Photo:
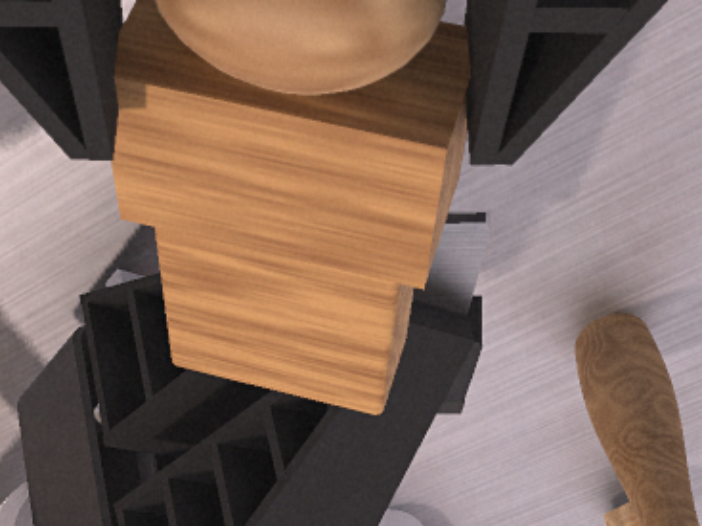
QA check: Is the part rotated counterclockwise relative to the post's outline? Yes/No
No
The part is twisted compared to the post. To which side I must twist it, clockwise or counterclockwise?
Counterclockwise
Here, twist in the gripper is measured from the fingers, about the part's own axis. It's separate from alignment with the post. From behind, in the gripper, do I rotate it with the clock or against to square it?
against
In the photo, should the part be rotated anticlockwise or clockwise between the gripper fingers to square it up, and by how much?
It should be rotated 16° anticlockwise between the fingers.
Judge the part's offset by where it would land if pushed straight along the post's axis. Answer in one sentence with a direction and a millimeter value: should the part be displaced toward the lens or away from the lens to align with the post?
It should be displaced 17.4 mm away from the lens.
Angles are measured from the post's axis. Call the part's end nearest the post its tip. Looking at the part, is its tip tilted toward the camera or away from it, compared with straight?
toward
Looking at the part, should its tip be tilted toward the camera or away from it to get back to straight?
away
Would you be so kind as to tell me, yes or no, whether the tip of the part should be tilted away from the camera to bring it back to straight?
Yes
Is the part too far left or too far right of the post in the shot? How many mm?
Left, 16.9 mm
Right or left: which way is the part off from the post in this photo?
It's off to the left.
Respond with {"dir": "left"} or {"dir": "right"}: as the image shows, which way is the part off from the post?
{"dir": "left"}
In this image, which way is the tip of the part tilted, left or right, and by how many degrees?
Left, 4 degrees
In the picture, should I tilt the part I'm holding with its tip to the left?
No
